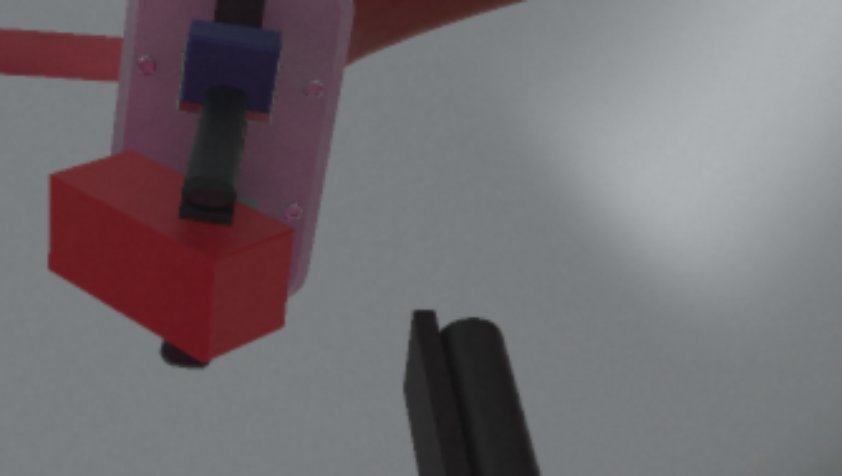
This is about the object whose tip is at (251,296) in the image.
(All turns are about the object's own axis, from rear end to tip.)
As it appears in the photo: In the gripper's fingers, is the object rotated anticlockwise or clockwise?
Anticlockwise

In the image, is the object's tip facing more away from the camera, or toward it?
Toward

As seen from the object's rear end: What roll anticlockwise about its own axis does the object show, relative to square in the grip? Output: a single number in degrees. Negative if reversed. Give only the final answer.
-5
